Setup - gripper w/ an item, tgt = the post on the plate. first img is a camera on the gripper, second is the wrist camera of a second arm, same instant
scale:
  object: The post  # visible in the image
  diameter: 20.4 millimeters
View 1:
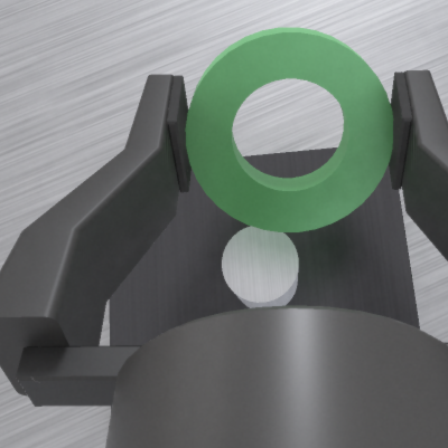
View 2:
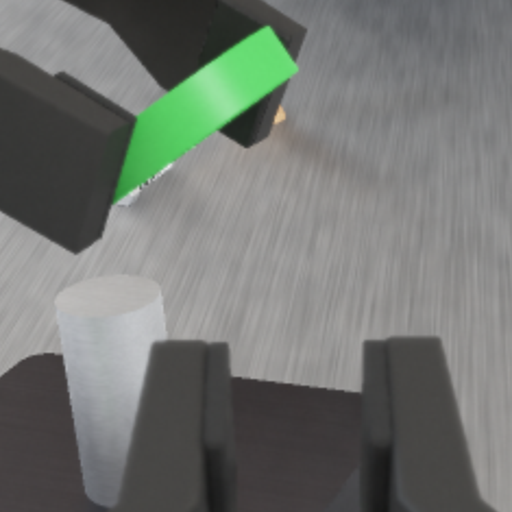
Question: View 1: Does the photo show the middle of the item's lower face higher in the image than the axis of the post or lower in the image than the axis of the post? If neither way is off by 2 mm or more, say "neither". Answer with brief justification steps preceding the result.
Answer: Bottom at [288, 125], post at [260, 263]
Gap along the axis ≈ 33.5 mm
Pushed straight on, it lands at [288, 162]
Its miss has a component of 100.1 px toward the top of the picture
Scale that way ≈ 3.64 px/mm
Offset = 100.1 / 3.64 = 27.5 mm
So: higher
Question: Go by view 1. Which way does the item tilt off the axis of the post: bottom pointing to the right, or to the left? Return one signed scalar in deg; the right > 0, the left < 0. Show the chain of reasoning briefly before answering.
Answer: Bottom at [288, 125]
10 mm back along its center line: [290, 137]
If it were straight, that would be at [287, 111]
The difference has a component of 2.8 px to the right
At about 4.56 px/mm, that's 2.8 / 4.56 = 0.6 mm
Its back end leans asin(0.6 / 10) = 3° that way, so its bottom points to the left
So: -3
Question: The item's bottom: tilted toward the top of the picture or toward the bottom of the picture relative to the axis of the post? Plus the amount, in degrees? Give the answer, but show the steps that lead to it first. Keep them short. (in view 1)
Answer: Bottom at [288, 125]
10 mm back along its center line: [290, 137]
If it were straight, that would be at [287, 111]
The difference has a component of 23.9 px toward the bottom of the picture
At about 4.32 px/mm, that's 23.9 / 4.32 = 5.5 mm
Its back end leans asin(5.5 / 10) = 33° that way, so its bottom points toward the top of the picture
So: up, 33 degrees
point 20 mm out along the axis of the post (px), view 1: [256, 252]
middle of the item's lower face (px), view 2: [187, 151]
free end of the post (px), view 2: [107, 295]
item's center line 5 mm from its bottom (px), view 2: [169, 126]
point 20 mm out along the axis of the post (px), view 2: [93, 196]
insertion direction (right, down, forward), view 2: [0.08, 0.88, 0.47]
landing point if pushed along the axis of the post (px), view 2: [207, 331]
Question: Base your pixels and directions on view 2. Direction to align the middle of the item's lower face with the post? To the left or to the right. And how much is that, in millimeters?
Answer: left, 17.4 mm
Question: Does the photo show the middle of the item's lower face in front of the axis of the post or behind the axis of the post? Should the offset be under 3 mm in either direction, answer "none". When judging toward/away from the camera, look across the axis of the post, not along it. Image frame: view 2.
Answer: in front
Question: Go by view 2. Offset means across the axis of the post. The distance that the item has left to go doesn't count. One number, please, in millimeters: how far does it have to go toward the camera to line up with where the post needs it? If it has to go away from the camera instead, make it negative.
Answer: -22.6 mm
